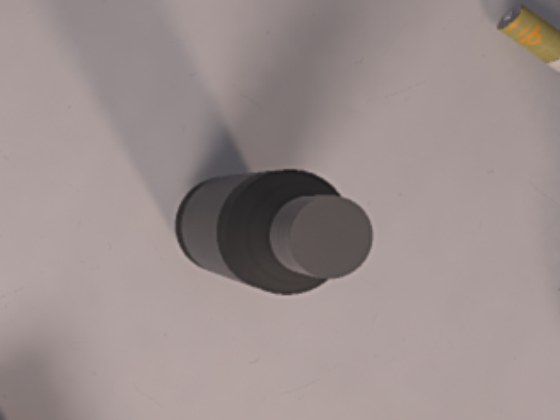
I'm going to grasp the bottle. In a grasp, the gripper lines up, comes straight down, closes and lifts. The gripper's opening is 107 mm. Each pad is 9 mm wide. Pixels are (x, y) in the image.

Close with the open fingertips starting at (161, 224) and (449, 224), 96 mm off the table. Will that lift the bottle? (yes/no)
yes
